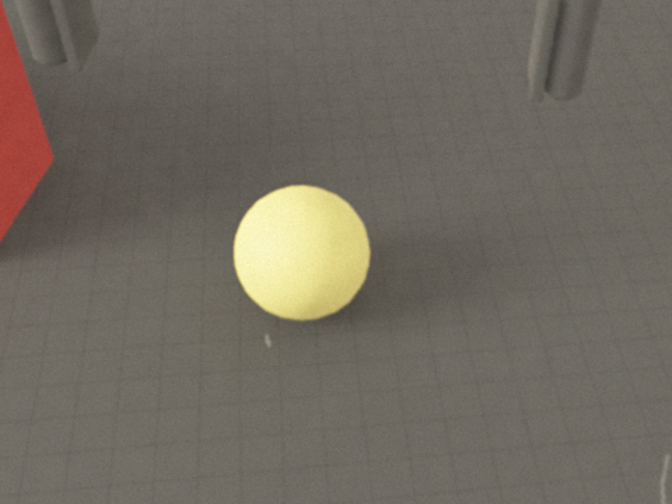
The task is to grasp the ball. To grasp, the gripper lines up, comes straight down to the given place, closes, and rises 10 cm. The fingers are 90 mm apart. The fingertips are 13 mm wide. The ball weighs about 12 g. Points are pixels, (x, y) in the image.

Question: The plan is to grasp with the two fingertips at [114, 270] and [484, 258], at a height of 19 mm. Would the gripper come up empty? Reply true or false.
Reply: false
